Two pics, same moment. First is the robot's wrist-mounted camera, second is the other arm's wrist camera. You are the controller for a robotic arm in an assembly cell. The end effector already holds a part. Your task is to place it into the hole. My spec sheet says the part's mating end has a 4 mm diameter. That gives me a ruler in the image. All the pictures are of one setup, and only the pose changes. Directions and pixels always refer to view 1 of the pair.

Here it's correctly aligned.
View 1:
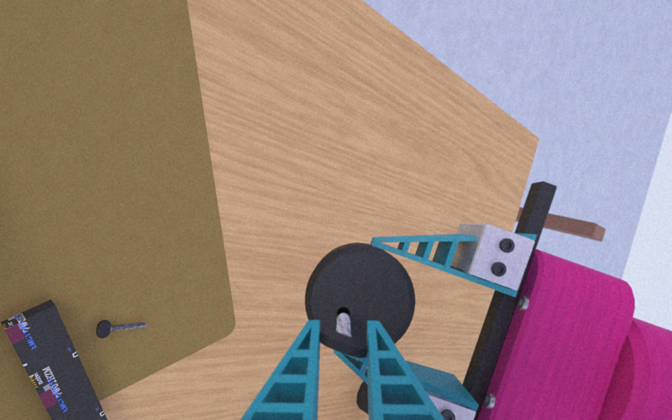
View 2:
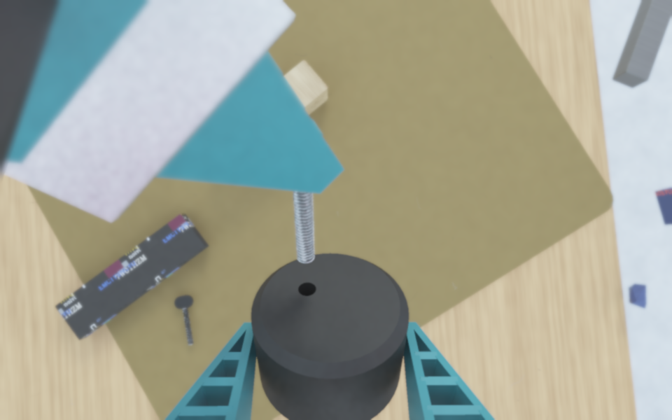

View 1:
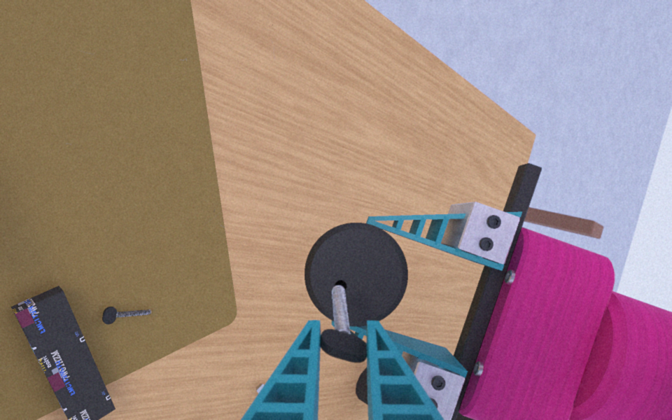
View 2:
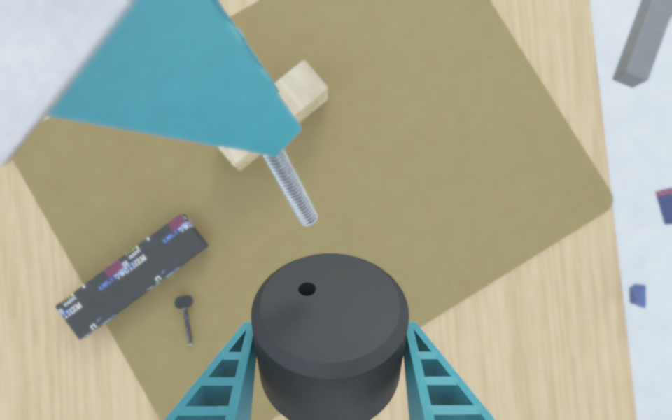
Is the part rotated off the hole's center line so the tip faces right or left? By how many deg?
Left, 3°
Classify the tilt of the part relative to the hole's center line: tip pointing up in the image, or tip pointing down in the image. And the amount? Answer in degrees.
Up, 19°
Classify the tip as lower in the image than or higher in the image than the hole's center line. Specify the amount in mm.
Higher, 1.2 mm
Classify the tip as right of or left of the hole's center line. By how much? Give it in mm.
Left, 0.6 mm
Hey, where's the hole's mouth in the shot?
(340, 286)

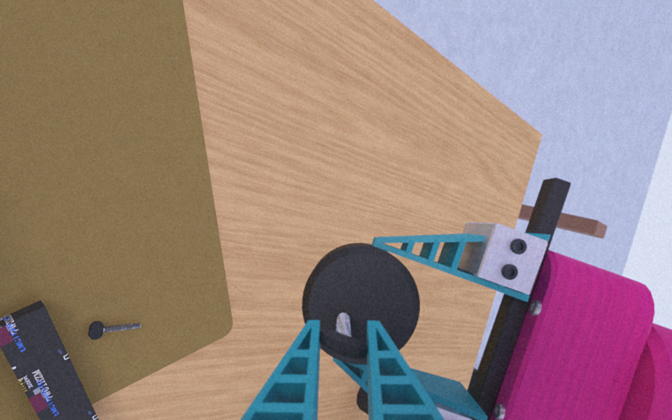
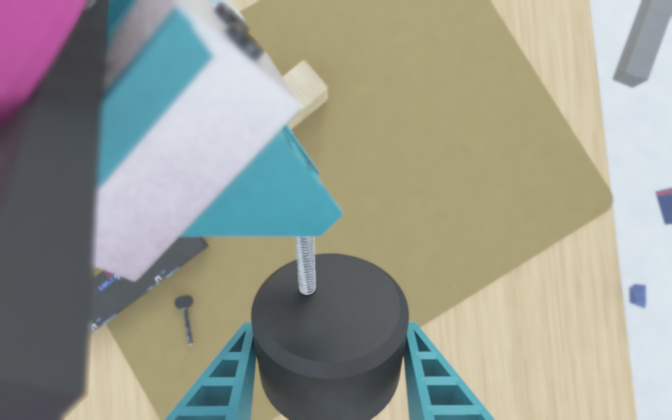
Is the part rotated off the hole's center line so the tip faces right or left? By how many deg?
0°
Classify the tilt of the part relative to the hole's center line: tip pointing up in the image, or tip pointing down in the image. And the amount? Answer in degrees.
0°
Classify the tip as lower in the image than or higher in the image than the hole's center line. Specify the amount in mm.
0.0 mm
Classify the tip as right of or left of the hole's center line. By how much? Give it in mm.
Right, 0.1 mm
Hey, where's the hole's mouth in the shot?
(343, 319)

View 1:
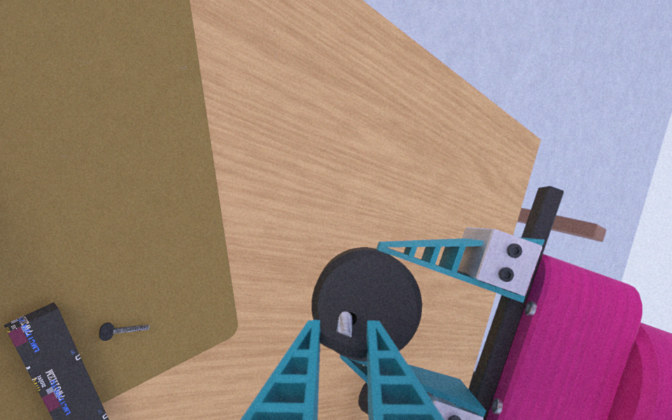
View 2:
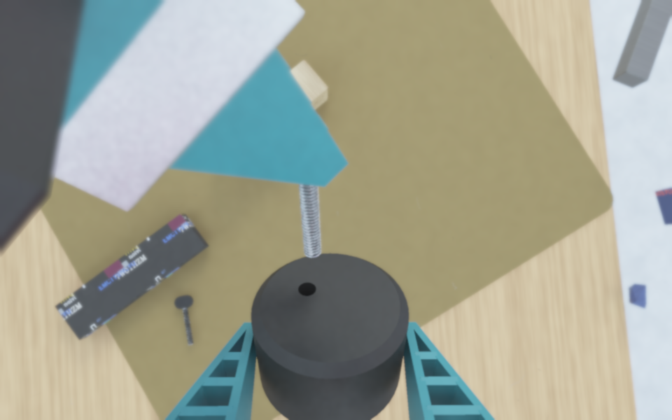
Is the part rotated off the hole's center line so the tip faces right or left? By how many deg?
Right, 1°
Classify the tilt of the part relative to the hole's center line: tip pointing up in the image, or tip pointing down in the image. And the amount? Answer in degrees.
Up, 1°
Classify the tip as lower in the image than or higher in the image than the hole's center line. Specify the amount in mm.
Higher, 2.1 mm
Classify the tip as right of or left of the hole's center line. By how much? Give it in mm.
Left, 1.6 mm
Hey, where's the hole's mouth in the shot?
(350, 318)
